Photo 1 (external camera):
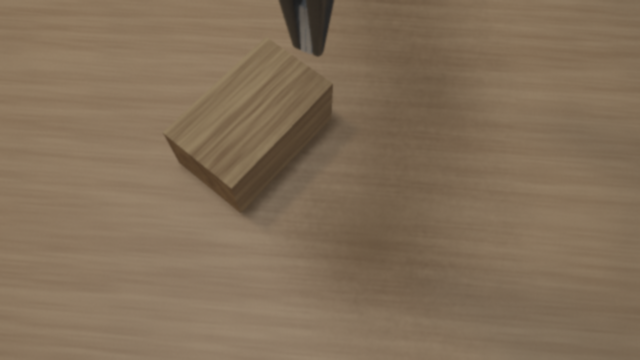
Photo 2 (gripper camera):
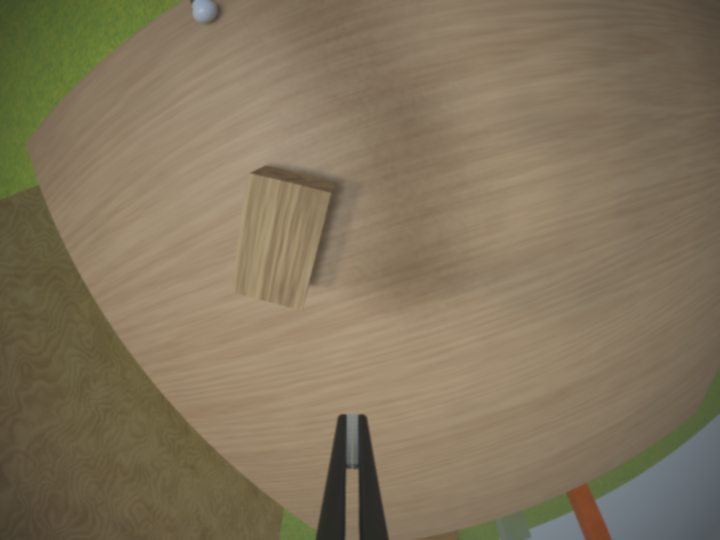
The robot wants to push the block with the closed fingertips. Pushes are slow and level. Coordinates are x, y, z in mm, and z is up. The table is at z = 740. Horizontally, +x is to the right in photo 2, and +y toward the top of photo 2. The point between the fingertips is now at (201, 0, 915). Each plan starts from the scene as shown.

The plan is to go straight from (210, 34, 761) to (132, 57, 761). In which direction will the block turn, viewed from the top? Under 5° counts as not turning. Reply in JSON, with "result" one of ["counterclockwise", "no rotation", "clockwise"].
{"result": "counterclockwise"}

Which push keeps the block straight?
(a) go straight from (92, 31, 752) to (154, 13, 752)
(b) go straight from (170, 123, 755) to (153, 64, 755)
(b)

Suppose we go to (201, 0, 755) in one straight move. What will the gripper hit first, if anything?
Nothing

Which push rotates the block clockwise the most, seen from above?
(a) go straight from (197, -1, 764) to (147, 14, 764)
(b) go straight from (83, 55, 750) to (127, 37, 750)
(a)

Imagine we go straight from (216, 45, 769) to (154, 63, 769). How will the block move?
It slides, and turns counterclockwise by about 30° (seen from above).

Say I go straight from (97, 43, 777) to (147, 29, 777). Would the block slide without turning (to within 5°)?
Yes.

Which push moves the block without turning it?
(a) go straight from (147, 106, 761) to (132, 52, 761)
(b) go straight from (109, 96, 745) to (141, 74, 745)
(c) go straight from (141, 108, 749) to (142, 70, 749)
(c)

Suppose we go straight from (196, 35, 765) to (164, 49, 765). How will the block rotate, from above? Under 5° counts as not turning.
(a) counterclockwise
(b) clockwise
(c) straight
a

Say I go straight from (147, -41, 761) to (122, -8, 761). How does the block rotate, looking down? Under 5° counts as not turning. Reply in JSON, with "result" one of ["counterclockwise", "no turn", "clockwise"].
{"result": "clockwise"}

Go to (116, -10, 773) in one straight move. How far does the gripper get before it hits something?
About 152 mm
